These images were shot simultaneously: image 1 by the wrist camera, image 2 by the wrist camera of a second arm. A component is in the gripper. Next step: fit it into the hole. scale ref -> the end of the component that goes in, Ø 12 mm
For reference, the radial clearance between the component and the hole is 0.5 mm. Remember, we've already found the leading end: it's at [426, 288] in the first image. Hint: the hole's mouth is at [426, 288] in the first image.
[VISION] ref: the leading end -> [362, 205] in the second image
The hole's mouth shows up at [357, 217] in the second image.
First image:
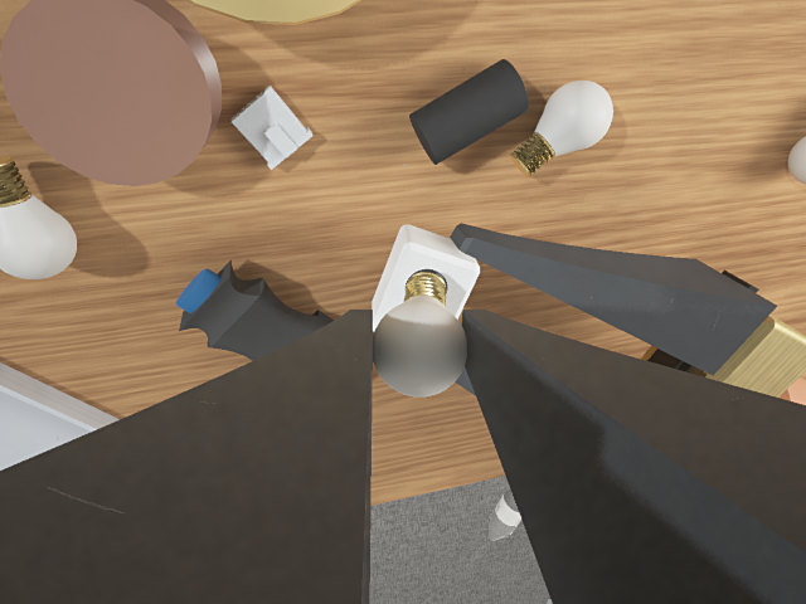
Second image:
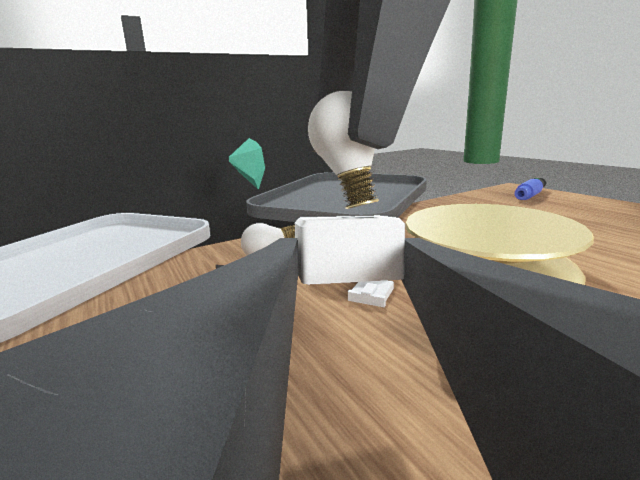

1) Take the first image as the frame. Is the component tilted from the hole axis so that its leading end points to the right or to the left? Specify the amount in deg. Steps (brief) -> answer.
Leading end at [426, 288]
30 mm back along its center line: [418, 358]
If it were straight, that would be at [438, 341]
The difference has a component of 23.4 px to the left
At about 4.18 px/mm, that's 23.4 / 4.18 = 5.6 mm
Its back end leans asin(5.6 / 30) = 11° that way, so its leading end points to the right
=> 11° right

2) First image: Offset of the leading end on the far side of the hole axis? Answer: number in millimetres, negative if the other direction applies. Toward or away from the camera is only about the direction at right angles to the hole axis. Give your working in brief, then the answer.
The first image: leading end at [426, 288], hole at [426, 288]
The second image: leading end at [362, 205], hole at [357, 217]
Let g be the gap along the axis, d the offset away from the first image's camera, and s the offset to the right in the first image
s ≈ 0.0 mm
In the first image it looks -0.2 mm out along the axis: 0.43 g + 0.9 d = -0.2
In the second image it looks 4.1 mm out along the axis: 1.0 g - 0.03 d - 0.03 s = 4.1
Solving: g = 4.0 mm, d = -2.2 mm
=> -2.2

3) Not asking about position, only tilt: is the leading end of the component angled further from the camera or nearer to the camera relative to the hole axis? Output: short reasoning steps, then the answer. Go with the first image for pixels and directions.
Leading end at [426, 288]
30 mm back along its center line: [418, 358]
If it were straight, that would be at [438, 341]
The difference has a component of 13.9 px further from the camera
At about 3.53 px/mm, that's 13.9 / 3.53 = 3.9 mm
Its back end leans asin(3.9 / 30) = 7° that way, so its leading end points nearer to the camera
=> nearer
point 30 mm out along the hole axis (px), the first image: [437, 340]
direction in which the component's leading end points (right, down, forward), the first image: [0.11, -0.58, 0.80]
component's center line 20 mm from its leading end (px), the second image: [348, 147]
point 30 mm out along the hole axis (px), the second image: [357, 126]
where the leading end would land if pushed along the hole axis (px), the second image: [362, 217]
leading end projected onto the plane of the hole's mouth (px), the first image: [424, 282]

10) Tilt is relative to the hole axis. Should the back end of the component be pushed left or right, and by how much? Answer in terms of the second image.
Right, 13°

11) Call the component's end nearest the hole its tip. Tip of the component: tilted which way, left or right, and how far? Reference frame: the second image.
13° to the right
